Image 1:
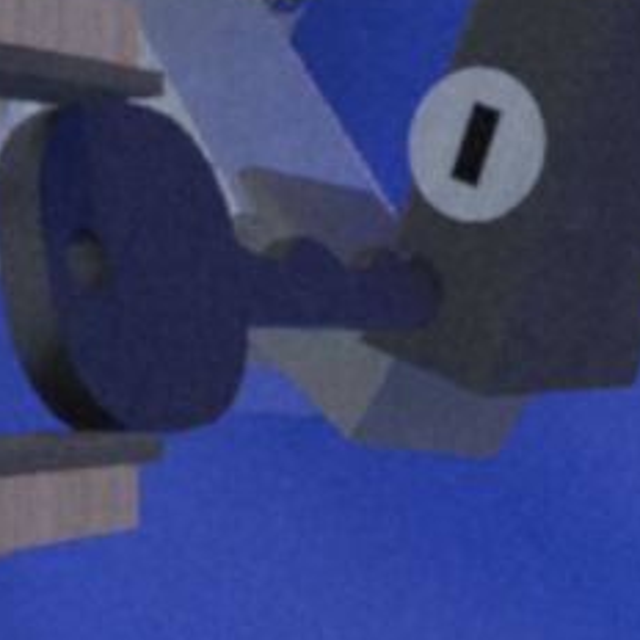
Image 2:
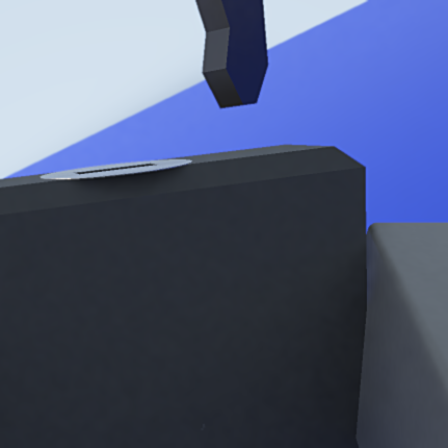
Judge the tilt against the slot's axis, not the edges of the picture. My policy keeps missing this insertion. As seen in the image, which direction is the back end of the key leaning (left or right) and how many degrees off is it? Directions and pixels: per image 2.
Left, 2 degrees
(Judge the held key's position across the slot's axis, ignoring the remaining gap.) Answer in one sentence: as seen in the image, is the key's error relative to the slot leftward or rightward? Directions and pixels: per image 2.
Its error is rightward.
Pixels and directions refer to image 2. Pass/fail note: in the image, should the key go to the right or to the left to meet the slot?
To the left
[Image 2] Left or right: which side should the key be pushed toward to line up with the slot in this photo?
left
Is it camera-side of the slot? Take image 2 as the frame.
No.
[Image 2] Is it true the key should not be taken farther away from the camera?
Yes
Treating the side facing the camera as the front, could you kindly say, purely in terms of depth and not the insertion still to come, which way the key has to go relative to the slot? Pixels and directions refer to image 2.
Toward the front
